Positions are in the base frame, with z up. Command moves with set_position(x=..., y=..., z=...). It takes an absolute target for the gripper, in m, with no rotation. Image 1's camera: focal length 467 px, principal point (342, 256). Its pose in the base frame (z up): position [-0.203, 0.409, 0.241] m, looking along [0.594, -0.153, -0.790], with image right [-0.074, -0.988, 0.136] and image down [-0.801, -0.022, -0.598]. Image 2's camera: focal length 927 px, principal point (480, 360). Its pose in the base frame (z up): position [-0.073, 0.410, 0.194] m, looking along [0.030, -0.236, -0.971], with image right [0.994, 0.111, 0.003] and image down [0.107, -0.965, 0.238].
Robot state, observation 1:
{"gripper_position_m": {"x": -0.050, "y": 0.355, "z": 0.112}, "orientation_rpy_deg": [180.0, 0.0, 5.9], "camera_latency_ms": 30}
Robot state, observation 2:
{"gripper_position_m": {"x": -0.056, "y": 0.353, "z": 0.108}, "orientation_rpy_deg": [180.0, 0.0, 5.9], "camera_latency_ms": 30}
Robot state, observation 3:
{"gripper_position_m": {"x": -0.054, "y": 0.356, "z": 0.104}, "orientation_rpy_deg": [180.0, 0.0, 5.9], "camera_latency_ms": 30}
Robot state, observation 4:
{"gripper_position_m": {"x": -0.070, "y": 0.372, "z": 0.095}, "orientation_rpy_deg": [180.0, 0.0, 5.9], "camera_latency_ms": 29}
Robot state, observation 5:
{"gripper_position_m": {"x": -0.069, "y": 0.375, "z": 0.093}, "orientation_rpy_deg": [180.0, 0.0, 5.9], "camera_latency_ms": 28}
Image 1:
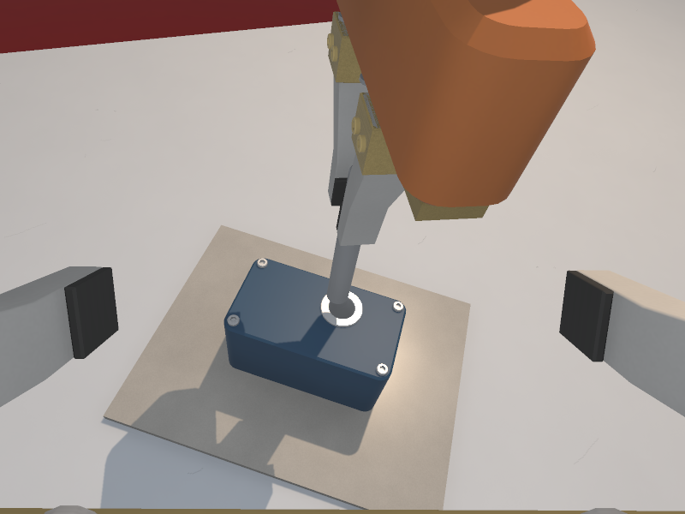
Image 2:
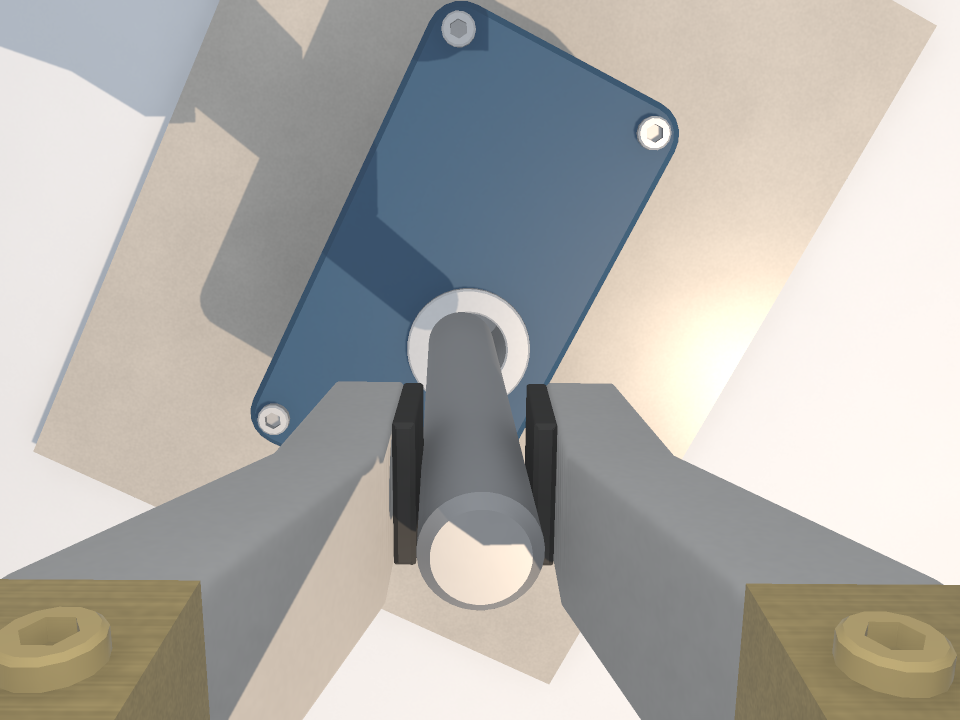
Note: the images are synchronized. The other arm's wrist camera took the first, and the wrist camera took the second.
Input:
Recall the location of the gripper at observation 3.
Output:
{"x": -0.054, "y": 0.356, "z": 0.104}
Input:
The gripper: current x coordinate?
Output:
-0.069 m
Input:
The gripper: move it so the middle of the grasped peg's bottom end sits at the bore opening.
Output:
set_position(x=-0.067, y=0.370, z=0.079)
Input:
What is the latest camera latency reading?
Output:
28 ms
